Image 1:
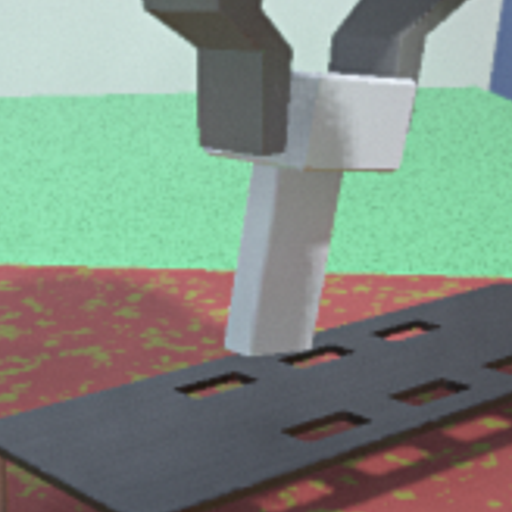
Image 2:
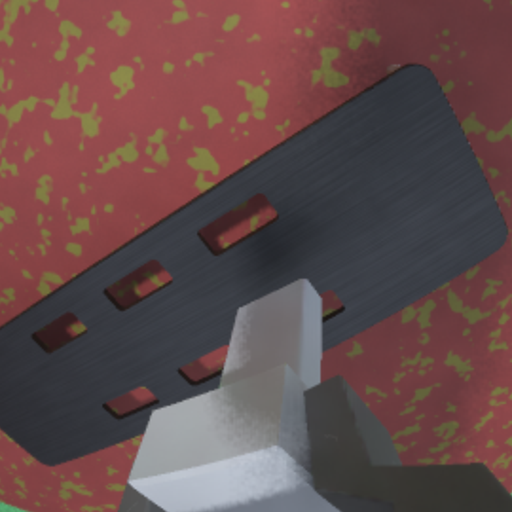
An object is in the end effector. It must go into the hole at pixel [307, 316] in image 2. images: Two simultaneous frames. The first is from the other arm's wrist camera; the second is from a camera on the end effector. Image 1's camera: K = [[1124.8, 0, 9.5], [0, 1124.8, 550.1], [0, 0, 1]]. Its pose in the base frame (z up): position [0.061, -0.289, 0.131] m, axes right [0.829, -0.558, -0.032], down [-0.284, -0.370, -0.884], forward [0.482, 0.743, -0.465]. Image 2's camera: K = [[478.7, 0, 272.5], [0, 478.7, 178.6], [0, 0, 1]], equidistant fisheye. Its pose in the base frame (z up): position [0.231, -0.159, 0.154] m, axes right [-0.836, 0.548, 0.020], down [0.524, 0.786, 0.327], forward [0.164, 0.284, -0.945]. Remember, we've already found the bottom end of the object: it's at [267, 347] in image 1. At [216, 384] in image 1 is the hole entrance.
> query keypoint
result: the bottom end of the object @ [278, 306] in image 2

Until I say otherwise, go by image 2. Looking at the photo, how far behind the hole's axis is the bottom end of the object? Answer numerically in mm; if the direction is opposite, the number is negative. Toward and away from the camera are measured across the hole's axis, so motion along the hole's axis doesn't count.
-15
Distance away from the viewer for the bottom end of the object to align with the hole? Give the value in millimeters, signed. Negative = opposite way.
15
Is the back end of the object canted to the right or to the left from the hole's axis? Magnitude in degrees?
6° left
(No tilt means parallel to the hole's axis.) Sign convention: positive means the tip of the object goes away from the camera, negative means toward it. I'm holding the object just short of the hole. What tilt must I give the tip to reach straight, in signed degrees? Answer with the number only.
3
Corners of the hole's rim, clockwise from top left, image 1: [171, 389], [235, 370], [261, 380], [196, 399]
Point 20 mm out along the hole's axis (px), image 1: [220, 313]
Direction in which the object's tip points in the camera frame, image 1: [-0.07, 0.91, 0.41]
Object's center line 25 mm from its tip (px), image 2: [270, 367]
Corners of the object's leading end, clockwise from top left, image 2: [235, 309], [305, 276], [323, 301], [254, 332]
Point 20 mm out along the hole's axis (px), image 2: [313, 355]
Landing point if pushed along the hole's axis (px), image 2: [277, 279]
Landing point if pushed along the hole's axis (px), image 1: [263, 401]
